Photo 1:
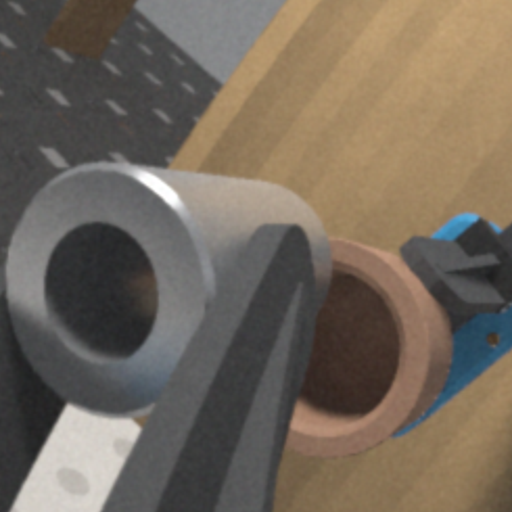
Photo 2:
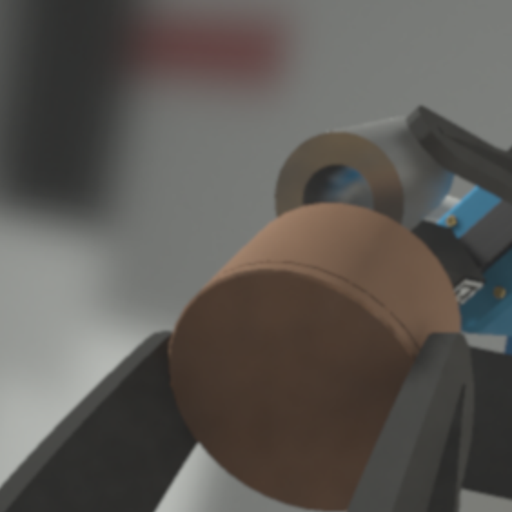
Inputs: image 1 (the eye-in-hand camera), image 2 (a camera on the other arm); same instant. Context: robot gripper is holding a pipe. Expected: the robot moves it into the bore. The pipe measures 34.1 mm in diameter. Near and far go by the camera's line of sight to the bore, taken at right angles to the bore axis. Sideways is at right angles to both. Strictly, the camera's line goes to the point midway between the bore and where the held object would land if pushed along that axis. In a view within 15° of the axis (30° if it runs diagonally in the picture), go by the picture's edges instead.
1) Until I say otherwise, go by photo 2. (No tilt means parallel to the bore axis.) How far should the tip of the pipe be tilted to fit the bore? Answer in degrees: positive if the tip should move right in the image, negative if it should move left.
+7°
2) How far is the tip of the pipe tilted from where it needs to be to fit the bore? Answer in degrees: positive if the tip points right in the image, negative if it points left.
-7°
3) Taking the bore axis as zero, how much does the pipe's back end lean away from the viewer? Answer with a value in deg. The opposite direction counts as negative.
5
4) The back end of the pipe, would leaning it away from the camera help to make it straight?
No
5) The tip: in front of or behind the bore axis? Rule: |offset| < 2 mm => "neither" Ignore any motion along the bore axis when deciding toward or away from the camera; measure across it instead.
in front
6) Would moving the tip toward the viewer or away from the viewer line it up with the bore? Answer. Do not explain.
away
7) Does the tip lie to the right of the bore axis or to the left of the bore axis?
left
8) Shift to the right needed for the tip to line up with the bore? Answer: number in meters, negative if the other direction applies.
0.017
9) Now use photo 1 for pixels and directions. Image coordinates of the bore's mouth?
x=320, y=348
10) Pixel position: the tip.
x=253, y=263
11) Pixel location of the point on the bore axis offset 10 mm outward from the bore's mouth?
x=305, y=350
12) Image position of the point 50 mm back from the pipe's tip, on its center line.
x=143, y=284
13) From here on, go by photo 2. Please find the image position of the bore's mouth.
x=343, y=318
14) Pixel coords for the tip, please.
x=337, y=202
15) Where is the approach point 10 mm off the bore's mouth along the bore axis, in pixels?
x=356, y=297
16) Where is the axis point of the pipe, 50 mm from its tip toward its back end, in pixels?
x=393, y=173
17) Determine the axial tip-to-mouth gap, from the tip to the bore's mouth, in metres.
0.024 m
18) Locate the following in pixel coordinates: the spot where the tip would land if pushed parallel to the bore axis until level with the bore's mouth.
x=300, y=241
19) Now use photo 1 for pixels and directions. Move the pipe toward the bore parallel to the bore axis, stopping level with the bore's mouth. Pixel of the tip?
x=295, y=270
